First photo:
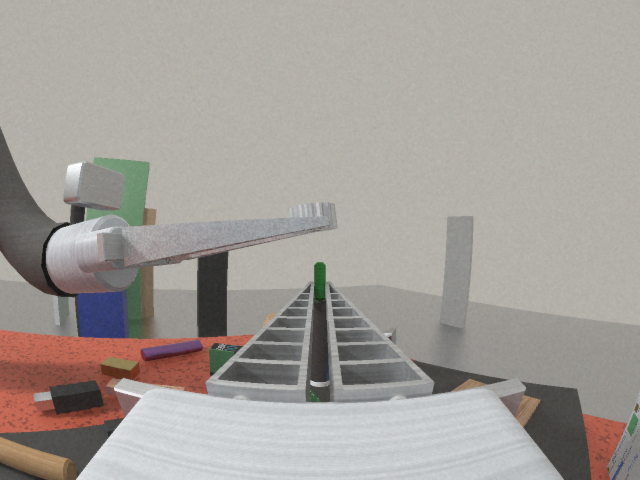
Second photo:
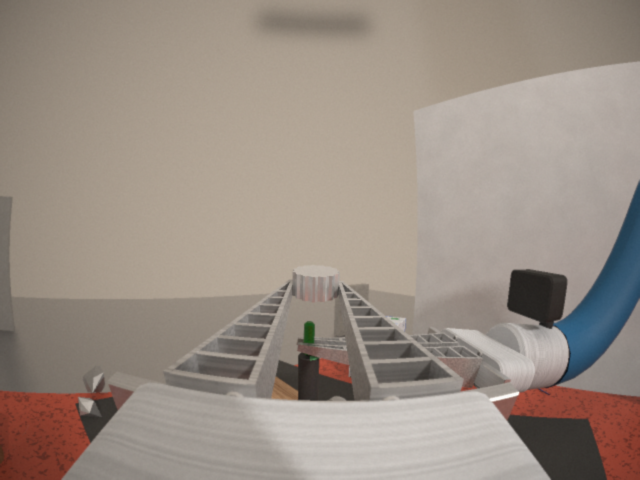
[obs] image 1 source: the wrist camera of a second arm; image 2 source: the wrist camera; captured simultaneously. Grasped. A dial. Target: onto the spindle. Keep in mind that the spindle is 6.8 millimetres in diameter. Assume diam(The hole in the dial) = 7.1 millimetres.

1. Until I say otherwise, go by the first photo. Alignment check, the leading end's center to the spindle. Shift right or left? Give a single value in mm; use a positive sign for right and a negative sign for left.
3.1
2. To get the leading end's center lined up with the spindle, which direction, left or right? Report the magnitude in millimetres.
3.1 mm right
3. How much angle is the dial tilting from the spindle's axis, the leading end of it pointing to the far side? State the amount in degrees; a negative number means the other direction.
-0.5
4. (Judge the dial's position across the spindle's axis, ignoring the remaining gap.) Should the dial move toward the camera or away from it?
away
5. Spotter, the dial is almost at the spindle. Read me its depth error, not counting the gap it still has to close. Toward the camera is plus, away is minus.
+2.9 mm
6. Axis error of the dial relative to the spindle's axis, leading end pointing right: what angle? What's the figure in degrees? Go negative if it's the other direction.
6.8
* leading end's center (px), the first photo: (314, 230)
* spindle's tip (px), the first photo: (319, 262)
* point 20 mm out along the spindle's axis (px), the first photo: (319, 228)
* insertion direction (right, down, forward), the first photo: [0.00, 1.00, -0.02]
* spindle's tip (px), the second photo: (309, 321)
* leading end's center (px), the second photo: (315, 294)
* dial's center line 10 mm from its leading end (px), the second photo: (315, 277)
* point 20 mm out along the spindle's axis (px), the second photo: (310, 290)
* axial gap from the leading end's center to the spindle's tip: 18.2 mm
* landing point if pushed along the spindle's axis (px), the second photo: (314, 323)
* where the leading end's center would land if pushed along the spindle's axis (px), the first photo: (314, 262)
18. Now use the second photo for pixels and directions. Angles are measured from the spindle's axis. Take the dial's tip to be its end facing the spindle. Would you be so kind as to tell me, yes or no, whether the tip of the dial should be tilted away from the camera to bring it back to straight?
No
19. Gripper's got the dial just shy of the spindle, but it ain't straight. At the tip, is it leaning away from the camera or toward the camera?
Away
